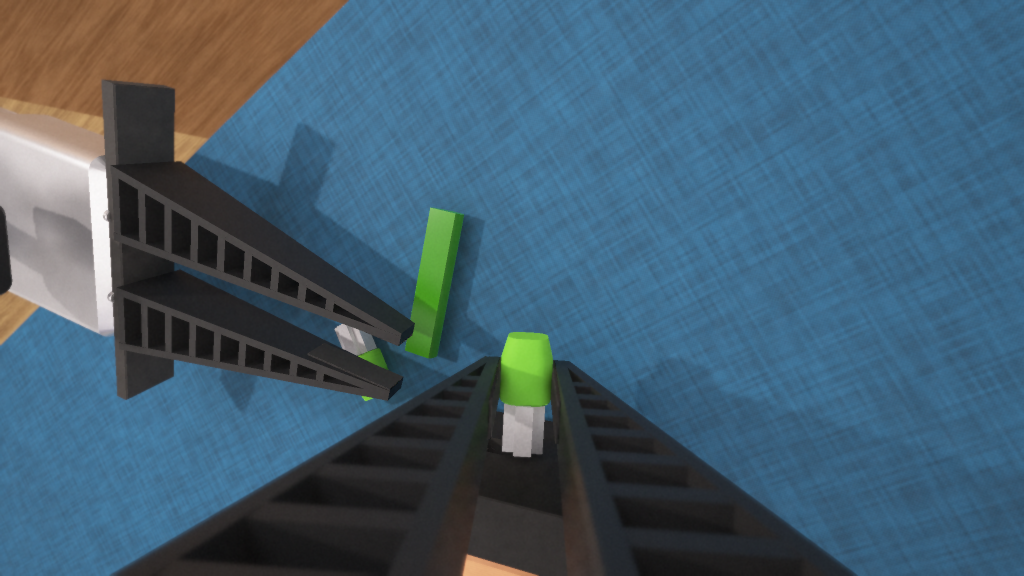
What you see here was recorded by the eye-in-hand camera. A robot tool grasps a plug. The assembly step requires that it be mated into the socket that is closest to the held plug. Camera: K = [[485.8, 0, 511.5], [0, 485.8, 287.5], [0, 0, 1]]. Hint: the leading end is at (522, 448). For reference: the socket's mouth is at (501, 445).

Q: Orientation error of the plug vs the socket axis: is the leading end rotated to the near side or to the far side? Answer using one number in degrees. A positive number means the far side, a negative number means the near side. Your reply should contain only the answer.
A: 0
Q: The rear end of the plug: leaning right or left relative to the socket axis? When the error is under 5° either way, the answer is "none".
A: none
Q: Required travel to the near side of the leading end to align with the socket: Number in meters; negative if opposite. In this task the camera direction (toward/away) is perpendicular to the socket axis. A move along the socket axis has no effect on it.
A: -0.005
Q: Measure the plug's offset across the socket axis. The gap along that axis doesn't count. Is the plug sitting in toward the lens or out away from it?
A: in
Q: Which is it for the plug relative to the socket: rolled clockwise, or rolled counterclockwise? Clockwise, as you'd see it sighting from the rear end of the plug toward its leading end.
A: counterclockwise
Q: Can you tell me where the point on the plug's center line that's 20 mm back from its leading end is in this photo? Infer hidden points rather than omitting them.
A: (525, 382)
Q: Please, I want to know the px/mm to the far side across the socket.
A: 1.5
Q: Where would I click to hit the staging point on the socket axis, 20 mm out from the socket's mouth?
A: (504, 381)
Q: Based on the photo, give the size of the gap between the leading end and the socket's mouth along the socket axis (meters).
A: 0.001
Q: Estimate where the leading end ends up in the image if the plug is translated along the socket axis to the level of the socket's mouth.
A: (522, 453)
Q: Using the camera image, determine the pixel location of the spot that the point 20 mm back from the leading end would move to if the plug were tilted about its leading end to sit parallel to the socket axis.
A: (525, 382)
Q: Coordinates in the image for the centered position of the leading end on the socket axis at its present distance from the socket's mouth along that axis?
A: (501, 440)
